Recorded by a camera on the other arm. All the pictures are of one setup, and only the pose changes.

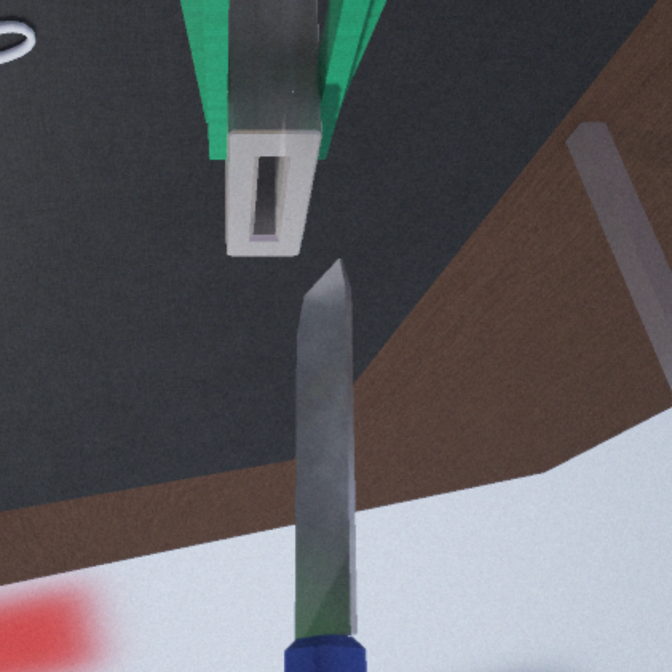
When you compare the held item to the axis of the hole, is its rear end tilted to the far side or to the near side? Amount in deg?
near side, 4 degrees
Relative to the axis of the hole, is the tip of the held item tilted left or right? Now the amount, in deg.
right, 1 degree

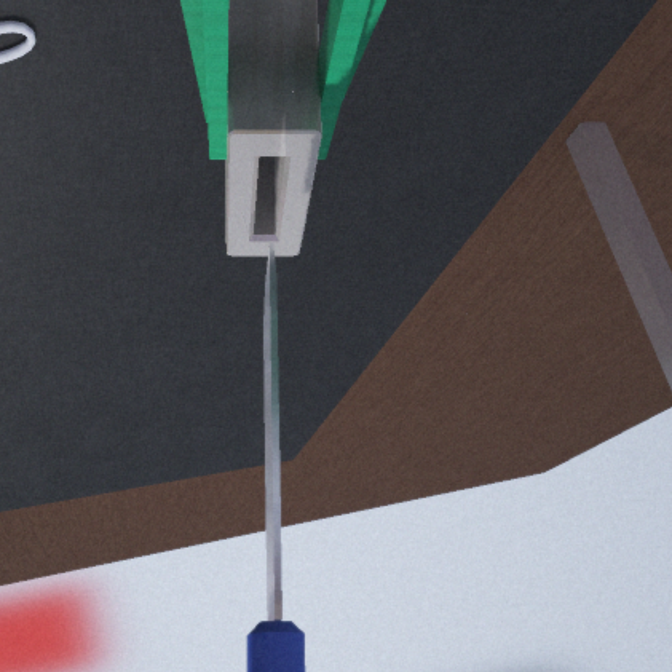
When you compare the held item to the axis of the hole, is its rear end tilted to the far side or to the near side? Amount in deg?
0 degrees
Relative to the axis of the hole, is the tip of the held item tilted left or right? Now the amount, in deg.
0 degrees
